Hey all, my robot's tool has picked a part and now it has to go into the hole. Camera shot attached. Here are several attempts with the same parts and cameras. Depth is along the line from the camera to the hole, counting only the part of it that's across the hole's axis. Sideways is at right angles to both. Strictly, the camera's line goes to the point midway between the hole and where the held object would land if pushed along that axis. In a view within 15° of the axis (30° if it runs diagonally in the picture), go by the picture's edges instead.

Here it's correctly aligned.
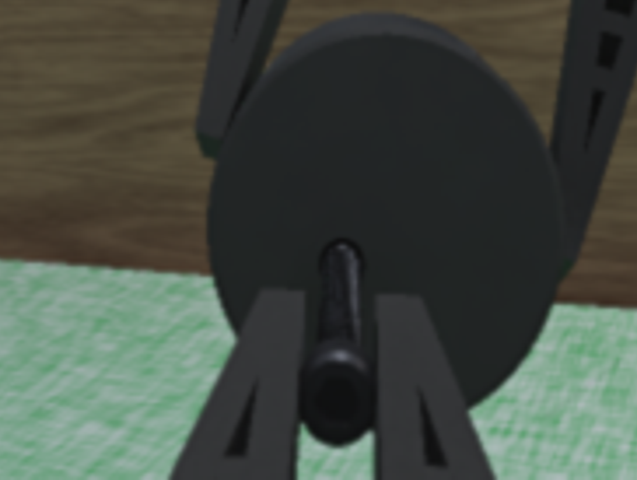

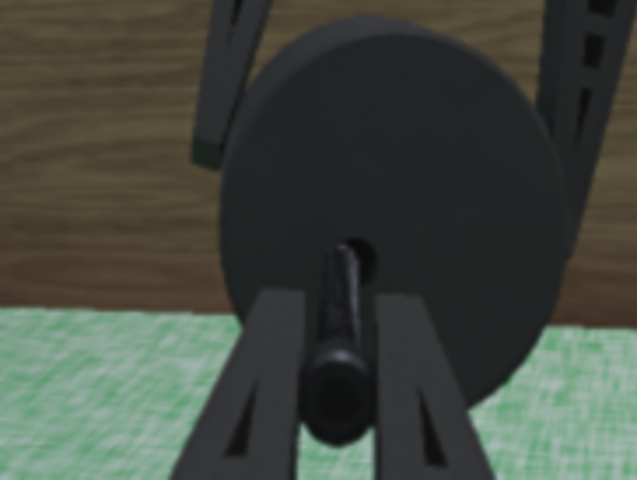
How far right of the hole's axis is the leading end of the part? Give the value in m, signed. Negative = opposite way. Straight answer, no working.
-0.001
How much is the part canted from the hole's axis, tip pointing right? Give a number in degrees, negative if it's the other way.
7
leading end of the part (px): (341, 265)

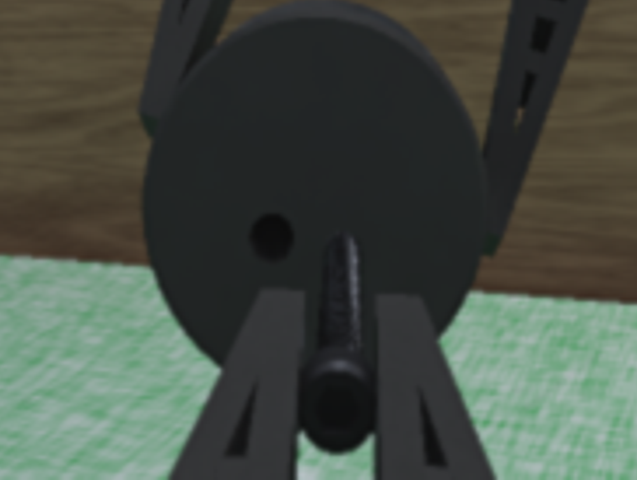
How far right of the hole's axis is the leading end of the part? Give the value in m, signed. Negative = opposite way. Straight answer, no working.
0.008
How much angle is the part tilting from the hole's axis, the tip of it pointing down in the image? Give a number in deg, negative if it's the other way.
-3
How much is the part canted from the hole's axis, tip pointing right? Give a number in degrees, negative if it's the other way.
0
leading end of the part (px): (342, 251)

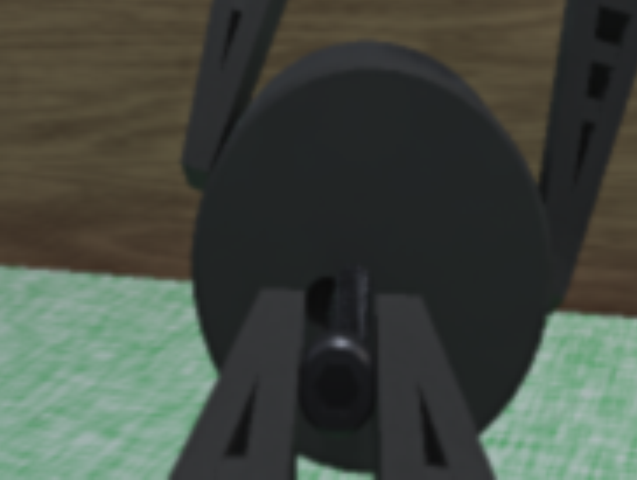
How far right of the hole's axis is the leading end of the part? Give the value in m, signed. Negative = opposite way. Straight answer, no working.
0.003
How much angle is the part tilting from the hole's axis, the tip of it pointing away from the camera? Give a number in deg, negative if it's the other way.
5
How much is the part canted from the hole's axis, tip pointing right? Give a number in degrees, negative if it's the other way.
2
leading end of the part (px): (353, 286)
